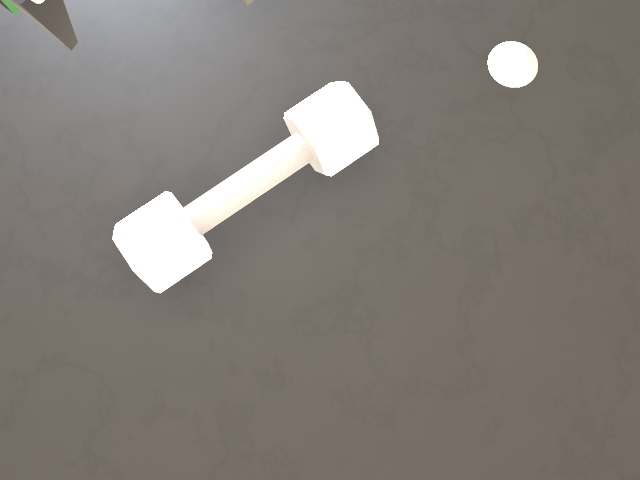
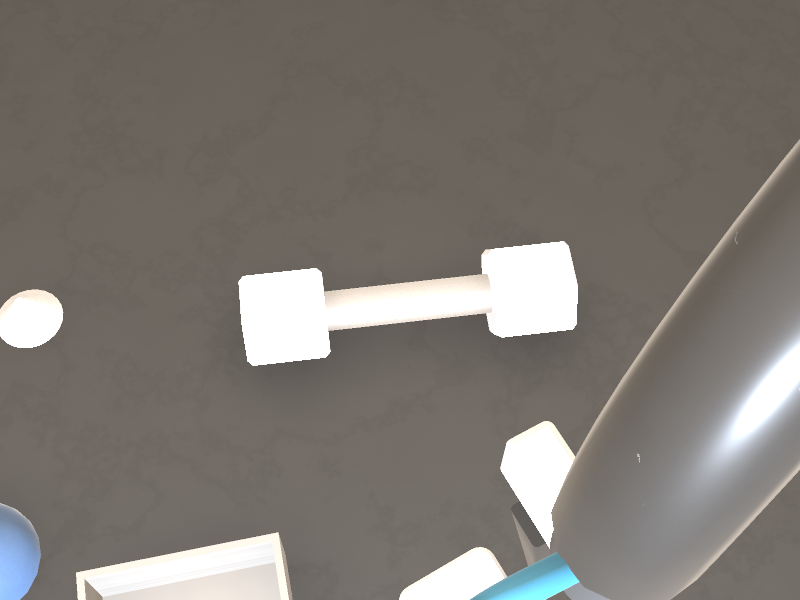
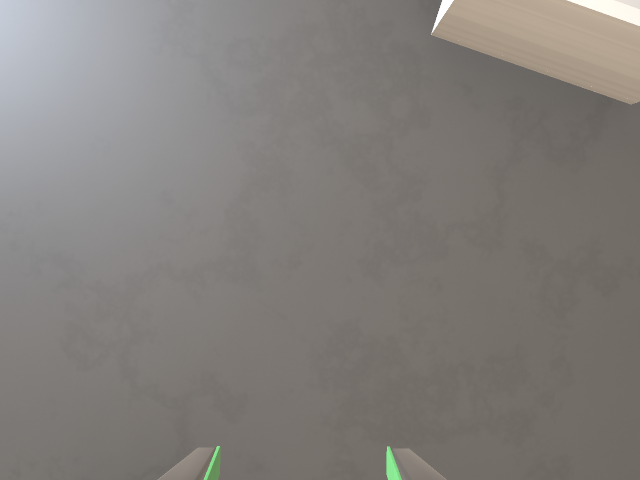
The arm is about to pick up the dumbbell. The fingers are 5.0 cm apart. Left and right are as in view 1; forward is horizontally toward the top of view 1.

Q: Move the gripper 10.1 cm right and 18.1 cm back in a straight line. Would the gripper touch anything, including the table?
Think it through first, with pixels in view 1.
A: Path of the gripper's tip: (43, 26) to (159, 254)
Height above the table: 2.4 cm to 2.4 cm
After 14.0 cm, a finger hits the dumbbell at (150, 202).
Answer: Yes.
